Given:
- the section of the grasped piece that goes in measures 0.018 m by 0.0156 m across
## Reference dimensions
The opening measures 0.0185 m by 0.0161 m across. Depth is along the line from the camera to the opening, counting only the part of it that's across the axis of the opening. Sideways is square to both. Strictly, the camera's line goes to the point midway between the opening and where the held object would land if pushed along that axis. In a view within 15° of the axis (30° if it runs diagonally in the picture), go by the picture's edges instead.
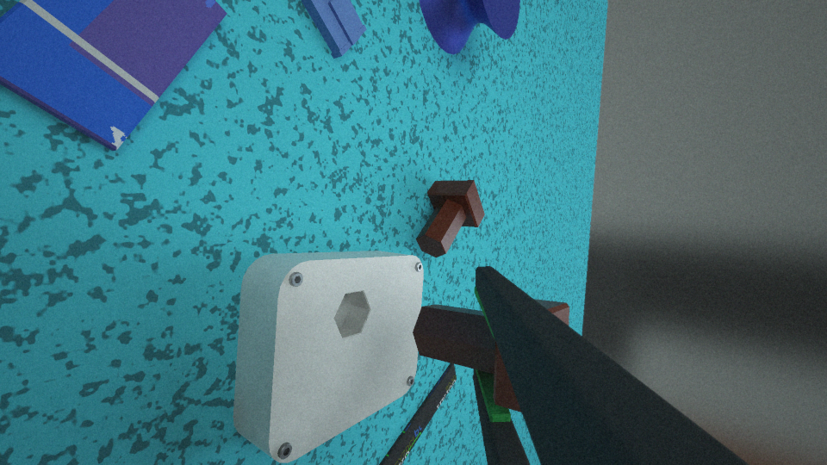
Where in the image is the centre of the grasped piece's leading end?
[427, 328]
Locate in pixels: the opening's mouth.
[353, 314]
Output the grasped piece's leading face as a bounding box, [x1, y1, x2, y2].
[412, 304, 440, 354]
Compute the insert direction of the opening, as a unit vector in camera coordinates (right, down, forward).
[-0.82, -0.07, 0.57]
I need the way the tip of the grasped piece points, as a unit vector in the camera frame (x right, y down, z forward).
[-0.82, -0.01, 0.58]
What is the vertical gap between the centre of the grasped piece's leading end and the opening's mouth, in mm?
29.2
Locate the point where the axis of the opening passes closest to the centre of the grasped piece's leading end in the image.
[418, 332]
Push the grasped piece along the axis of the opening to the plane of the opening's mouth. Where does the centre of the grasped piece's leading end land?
[363, 311]
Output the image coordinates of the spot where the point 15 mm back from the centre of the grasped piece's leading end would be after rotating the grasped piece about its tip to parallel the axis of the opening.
[467, 339]
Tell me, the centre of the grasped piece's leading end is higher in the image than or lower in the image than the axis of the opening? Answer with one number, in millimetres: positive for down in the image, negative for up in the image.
-2.0
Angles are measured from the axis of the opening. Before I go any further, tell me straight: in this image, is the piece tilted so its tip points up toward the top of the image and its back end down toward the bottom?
No
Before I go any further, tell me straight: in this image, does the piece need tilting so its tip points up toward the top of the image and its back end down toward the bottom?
Yes
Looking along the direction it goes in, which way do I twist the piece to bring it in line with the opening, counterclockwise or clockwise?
Twist it 3.8° counterclockwise.
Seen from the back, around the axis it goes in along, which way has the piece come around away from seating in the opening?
Clockwise
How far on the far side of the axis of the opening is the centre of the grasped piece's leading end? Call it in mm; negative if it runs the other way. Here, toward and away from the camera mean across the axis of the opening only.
4.8
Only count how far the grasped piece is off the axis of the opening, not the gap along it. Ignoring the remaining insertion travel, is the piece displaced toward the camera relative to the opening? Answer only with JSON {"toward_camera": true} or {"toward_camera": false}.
{"toward_camera": false}
